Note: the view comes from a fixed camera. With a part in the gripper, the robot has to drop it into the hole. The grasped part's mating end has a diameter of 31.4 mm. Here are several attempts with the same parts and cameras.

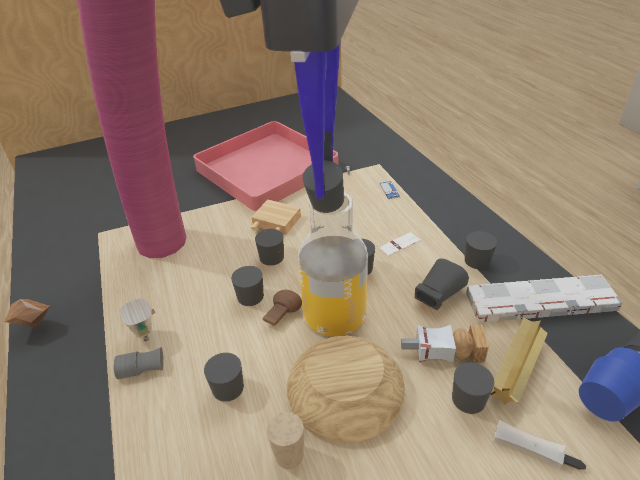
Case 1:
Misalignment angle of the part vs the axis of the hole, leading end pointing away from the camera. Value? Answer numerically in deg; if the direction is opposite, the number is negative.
+15
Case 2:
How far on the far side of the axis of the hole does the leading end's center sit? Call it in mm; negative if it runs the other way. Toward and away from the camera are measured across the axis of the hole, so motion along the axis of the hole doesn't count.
-2.9
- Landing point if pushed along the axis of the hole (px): [327, 204]
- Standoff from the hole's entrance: 5.2 mm

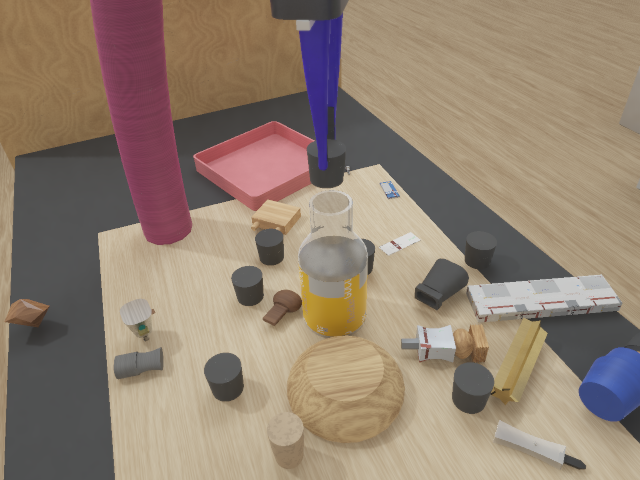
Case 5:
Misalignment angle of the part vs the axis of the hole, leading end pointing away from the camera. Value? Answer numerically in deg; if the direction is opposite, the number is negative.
-1
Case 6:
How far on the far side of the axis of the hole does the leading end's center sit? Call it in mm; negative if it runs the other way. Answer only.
+14.8
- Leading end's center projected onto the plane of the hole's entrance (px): [327, 192]
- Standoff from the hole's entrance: 14.1 mm
